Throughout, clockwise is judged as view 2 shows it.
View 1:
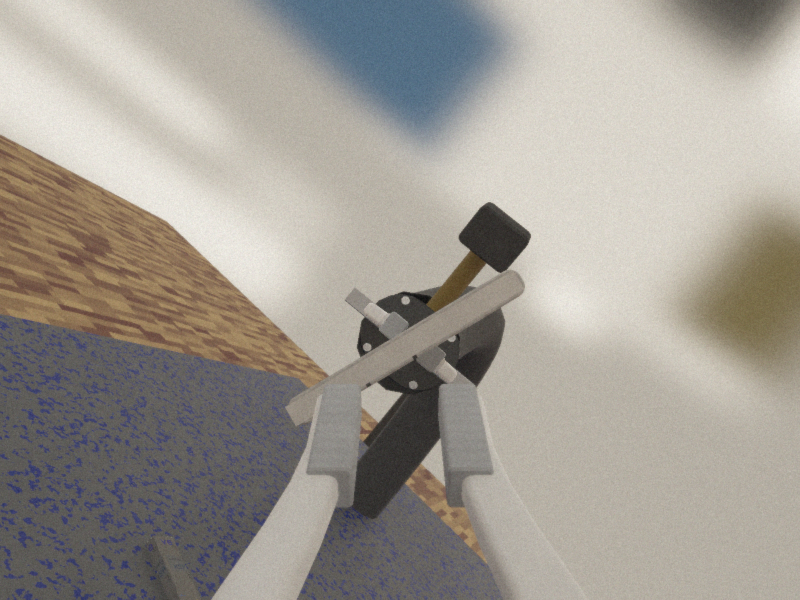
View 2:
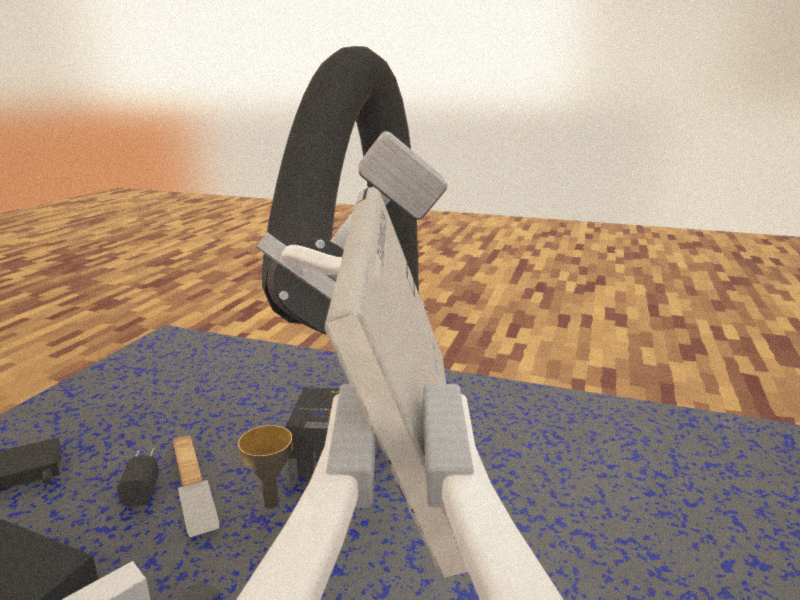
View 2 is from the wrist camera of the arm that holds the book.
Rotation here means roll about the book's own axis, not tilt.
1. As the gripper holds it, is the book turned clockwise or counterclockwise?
Counterclockwise
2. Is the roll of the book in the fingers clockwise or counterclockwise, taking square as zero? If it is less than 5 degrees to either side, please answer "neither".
Counterclockwise
